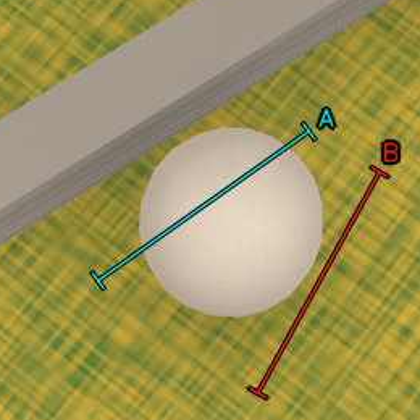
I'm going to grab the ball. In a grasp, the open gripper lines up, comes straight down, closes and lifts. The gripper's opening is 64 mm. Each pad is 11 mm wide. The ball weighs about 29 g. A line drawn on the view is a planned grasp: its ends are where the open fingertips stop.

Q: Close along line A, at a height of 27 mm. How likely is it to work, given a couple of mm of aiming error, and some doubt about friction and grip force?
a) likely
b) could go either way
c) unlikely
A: a
